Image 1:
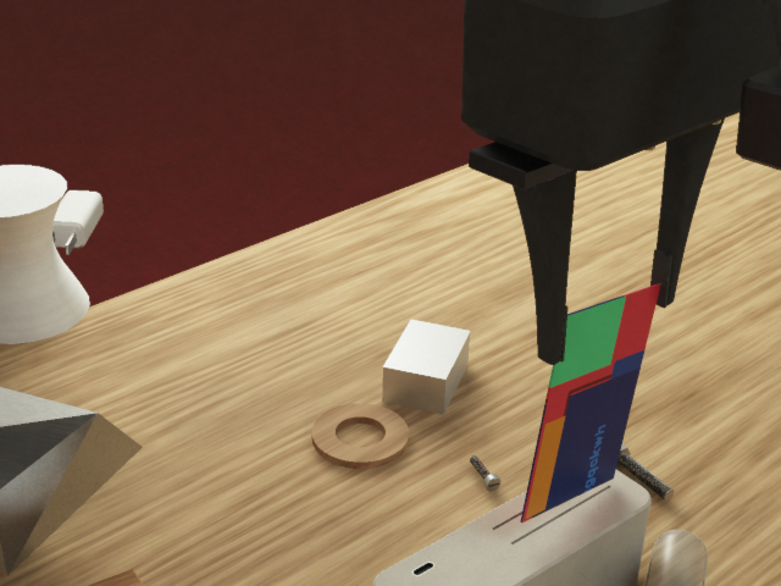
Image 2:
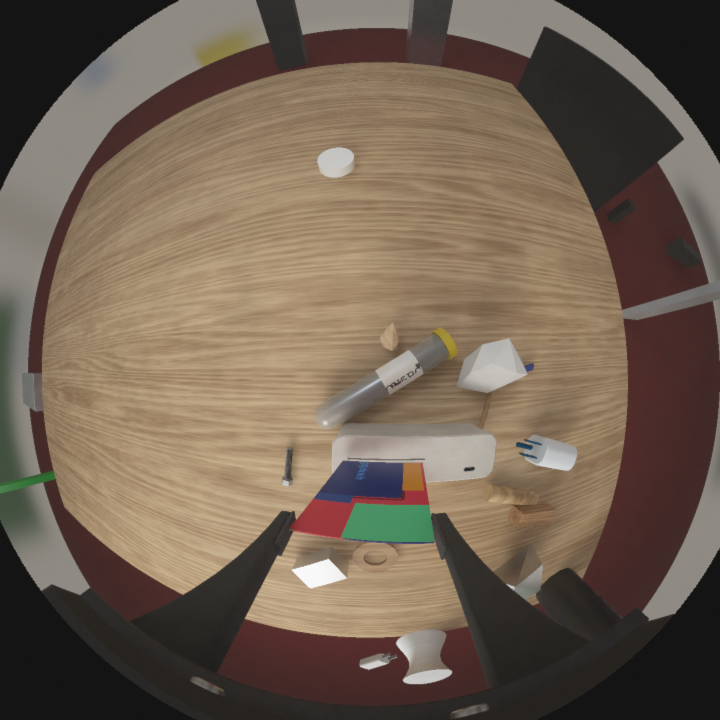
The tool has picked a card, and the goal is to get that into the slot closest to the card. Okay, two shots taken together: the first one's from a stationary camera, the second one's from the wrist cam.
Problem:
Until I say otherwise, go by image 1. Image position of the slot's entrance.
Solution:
[562, 514]

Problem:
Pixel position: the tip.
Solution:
[568, 499]

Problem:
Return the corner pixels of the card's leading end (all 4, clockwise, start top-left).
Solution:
[522, 521], [609, 479], [611, 480], [524, 522]

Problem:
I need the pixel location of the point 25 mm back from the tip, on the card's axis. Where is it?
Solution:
[581, 444]

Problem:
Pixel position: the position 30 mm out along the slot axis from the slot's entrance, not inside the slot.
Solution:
[570, 451]

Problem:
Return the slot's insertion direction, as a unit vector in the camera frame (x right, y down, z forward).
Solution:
[-0.03, 0.86, 0.51]

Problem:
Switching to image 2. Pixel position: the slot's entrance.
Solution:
[386, 459]

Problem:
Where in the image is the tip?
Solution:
[382, 462]

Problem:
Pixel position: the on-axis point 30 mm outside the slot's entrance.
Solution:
[389, 476]

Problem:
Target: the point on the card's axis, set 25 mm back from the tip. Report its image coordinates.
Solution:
[377, 477]

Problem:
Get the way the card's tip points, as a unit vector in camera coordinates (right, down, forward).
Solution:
[0.16, 0.07, 0.99]

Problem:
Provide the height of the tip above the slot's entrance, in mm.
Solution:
5 mm

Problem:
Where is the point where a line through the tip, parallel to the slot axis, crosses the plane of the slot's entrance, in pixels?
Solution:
[381, 460]

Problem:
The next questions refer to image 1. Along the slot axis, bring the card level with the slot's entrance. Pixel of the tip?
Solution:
[567, 510]

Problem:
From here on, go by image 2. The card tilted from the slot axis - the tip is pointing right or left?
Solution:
right

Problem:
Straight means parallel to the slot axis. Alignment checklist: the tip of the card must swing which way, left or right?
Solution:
left

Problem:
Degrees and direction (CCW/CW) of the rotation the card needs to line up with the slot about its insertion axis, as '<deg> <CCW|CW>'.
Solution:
2 CW

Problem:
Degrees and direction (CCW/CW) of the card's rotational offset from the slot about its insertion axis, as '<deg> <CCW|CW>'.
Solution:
2 CCW

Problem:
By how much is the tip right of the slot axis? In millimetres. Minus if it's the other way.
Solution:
-3
